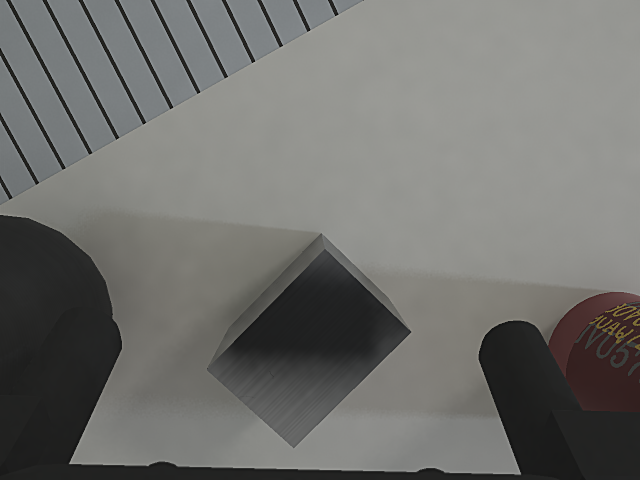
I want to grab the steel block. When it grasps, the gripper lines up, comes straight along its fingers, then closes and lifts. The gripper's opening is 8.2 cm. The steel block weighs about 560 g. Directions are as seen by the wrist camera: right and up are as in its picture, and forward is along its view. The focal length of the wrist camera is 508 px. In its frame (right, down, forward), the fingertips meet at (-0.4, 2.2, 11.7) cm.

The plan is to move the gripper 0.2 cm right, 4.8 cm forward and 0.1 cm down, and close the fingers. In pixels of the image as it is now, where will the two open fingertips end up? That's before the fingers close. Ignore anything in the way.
(188, 306) and (440, 314)

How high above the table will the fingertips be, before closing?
2.2 cm

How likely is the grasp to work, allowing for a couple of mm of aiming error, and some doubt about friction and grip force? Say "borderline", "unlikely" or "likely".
borderline
